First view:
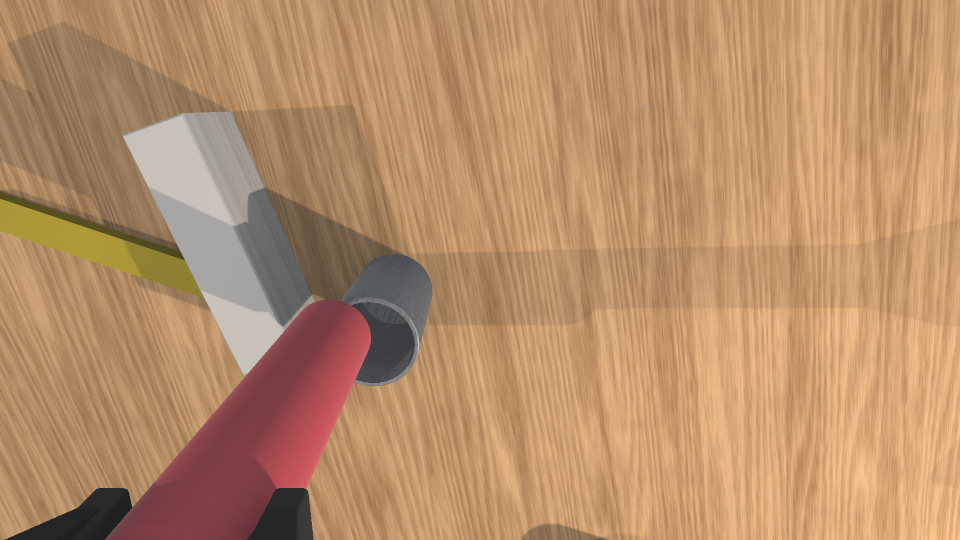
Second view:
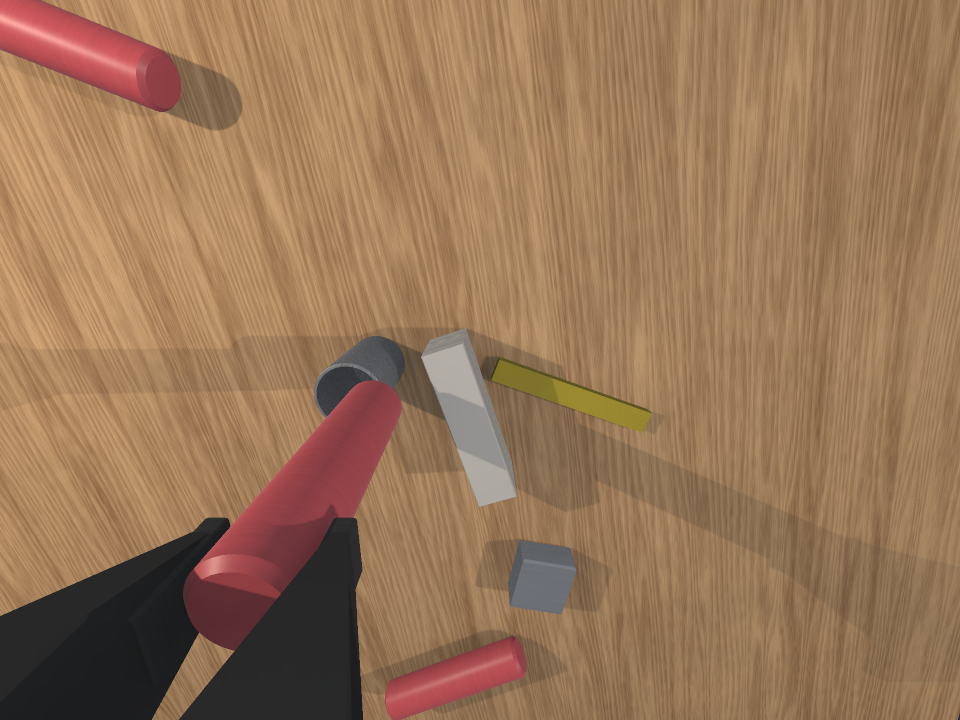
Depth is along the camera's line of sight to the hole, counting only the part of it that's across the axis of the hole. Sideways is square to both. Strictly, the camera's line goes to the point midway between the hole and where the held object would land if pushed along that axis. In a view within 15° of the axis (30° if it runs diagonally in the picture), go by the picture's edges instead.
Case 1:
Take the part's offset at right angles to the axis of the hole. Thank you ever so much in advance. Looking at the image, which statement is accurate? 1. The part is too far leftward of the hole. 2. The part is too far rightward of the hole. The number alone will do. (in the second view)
2

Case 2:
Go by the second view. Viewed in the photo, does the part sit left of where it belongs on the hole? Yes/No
No

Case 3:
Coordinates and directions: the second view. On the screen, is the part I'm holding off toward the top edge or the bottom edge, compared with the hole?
bottom

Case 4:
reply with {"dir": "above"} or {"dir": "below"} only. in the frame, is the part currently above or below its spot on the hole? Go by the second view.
{"dir": "below"}

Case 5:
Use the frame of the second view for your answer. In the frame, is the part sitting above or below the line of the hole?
Below
